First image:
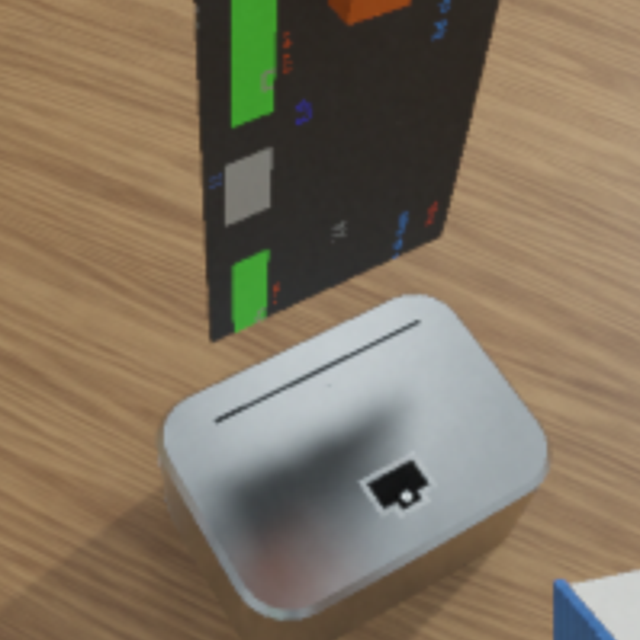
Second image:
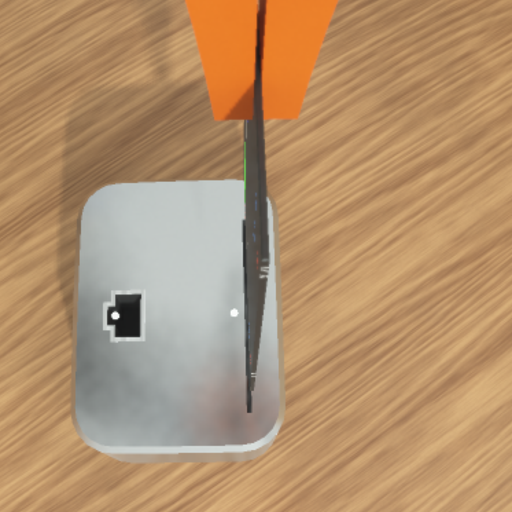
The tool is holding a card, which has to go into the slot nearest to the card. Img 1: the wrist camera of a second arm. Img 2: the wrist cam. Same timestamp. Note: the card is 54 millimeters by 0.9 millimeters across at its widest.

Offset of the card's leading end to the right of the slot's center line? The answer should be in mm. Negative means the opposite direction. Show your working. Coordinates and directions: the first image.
Bottom at [330, 287], slot at [320, 370]
Gap along the axis ≈ 33.5 mm
Pushed straight in, it lands at [320, 370]
Its miss has a component of 0.2 px to the left
Scale that way ≈ 4.42 px/mm
Offset = 0.2 / 4.42 = 0.0 mm
Final answer: 0.0
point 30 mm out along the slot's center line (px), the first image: [329, 296]
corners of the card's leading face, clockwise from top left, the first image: [215, 338], [433, 237], [436, 240], [218, 341]
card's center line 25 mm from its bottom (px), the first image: [340, 209]
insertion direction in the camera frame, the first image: [-0.01, 0.52, 0.85]
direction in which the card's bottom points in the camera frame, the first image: [-0.02, 0.52, 0.85]
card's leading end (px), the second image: [248, 273]
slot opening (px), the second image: [246, 312]
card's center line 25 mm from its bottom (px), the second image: [250, 233]
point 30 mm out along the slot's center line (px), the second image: [248, 278]
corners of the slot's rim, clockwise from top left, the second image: [242, 223], [246, 222], [251, 409], [246, 409]
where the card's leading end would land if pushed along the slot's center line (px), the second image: [246, 312]

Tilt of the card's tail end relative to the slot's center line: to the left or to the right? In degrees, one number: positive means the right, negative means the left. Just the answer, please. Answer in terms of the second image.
0
